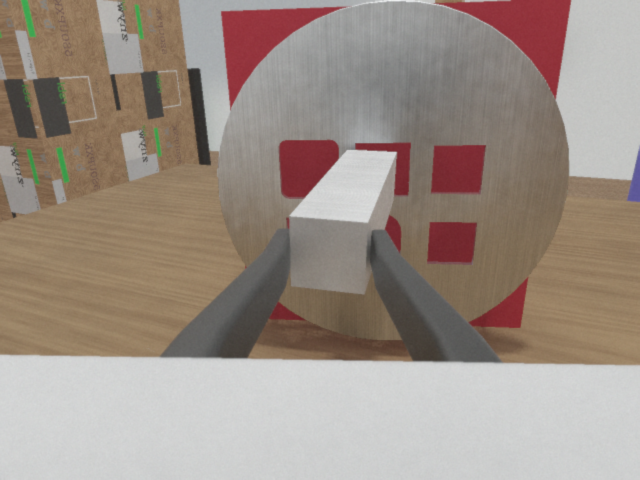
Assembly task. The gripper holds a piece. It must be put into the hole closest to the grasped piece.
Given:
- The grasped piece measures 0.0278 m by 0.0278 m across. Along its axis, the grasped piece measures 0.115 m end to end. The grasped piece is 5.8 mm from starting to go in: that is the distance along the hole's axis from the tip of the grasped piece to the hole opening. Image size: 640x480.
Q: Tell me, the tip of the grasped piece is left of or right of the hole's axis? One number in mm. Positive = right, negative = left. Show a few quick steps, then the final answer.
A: Tip at [370, 175], hole at [382, 170]
Gap along the axis ≈ 5.8 mm
Pushed straight in, it lands at [370, 172]
Its miss has a component of 11.2 px left
Scale that way ≈ 1.72 px/mm
Offset = 11.2 / 1.72 = 6.5 mm
Answer: -6.5
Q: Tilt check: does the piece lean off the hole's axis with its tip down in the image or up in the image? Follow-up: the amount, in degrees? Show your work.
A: Tip at [370, 175]
50 mm back along its center line: [356, 201]
If it were straight, that would be at [369, 200]
The difference has a component of 1.4 px down in the image
At about 2.01 px/mm, that's 1.4 / 2.01 = 0.7 mm
Its tail end leans asin(0.7 / 50) = 1° that way, so its tip points up in the image
Answer: 1 degree up
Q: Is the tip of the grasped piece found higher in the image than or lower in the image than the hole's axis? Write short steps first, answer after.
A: Tip at [370, 175], hole at [382, 170]
Gap along the axis ≈ 5.8 mm
Pushed straight in, it lands at [370, 172]
Its miss has a component of 2.8 px down in the image
Scale that way ≈ 1.69 px/mm
Offset = 2.8 / 1.69 = 1.7 mm
Answer: lower
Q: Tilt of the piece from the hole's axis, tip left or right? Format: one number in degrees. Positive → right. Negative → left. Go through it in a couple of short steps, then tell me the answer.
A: Tip at [370, 175]
50 mm back along its center line: [356, 201]
If it were straight, that would be at [369, 200]
The difference has a component of 12.5 px left
At about 2.09 px/mm, that's 12.5 / 2.09 = 6.0 mm
Its tail end leans asin(6.0 / 50) = 7° that way, so its tip points right
Answer: +7
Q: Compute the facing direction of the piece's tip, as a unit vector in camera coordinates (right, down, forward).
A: [0.23, -0.39, 0.89]
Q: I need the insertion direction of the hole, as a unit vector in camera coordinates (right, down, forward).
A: [0.11, -0.38, 0.92]
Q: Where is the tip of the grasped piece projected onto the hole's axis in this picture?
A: [382, 172]
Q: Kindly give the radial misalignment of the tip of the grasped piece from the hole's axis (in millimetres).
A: 6.7
